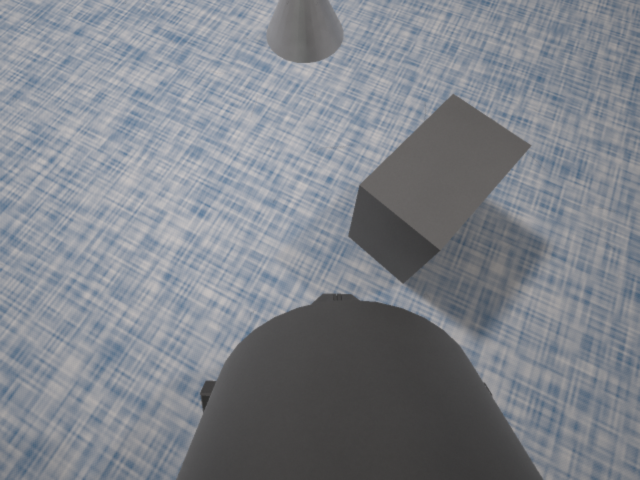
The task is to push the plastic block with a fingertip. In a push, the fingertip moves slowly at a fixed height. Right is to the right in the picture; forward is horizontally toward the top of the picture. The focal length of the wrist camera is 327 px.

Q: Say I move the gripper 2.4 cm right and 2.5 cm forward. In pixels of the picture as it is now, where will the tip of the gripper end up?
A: (382, 250)

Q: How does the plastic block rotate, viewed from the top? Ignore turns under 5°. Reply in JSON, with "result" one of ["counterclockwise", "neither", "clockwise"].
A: {"result": "neither"}
